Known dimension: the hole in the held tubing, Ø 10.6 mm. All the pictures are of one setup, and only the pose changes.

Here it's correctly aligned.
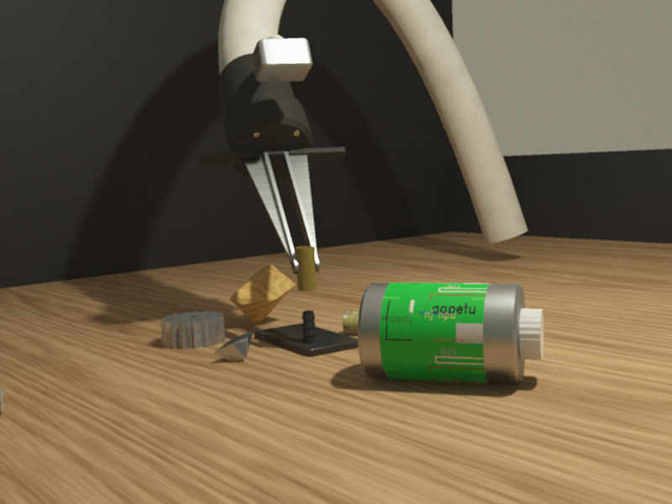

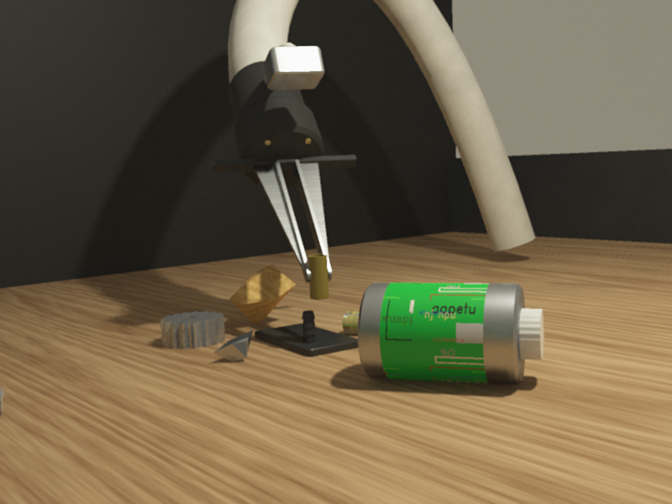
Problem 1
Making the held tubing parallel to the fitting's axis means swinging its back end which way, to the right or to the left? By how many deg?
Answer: 0°
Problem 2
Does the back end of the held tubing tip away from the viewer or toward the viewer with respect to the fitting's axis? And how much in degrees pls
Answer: 2° toward
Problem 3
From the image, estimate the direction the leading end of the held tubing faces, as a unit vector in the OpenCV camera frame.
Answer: [0.04, 0.99, 0.14]

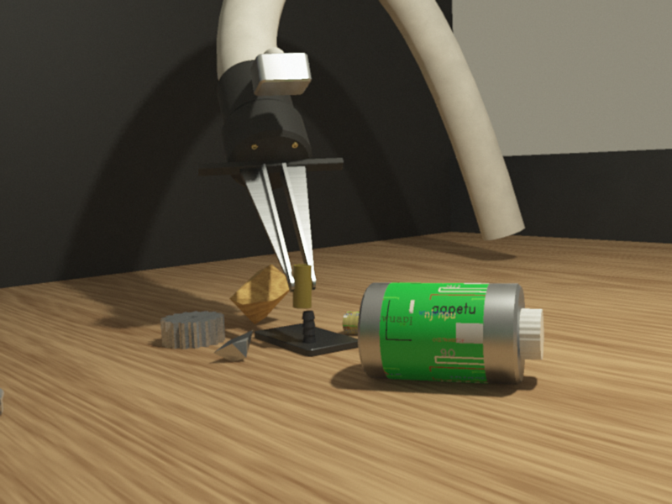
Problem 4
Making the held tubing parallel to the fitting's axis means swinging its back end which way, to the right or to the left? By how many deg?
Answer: 3° left
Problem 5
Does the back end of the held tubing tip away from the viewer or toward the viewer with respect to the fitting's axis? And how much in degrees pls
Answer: 1° away
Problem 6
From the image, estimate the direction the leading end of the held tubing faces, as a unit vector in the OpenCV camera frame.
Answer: [-0.02, 1.00, 0.08]

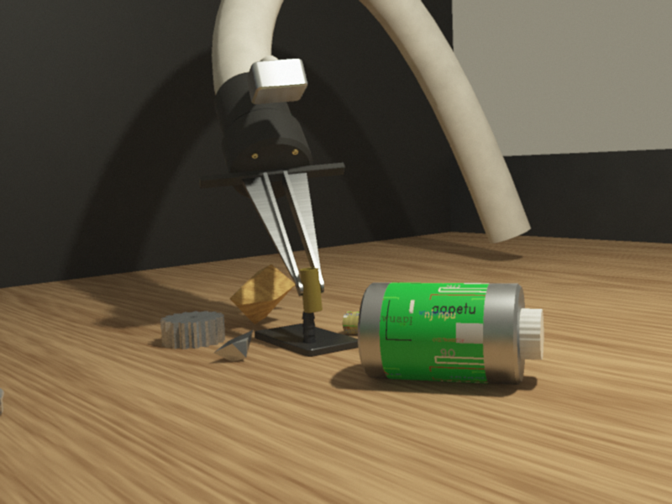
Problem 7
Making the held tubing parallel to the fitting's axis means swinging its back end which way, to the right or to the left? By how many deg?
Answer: 3° right
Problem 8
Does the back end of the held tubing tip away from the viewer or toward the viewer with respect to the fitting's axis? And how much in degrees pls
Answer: 1° toward
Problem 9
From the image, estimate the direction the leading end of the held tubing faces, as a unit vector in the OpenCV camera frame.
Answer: [0.09, 0.99, 0.12]
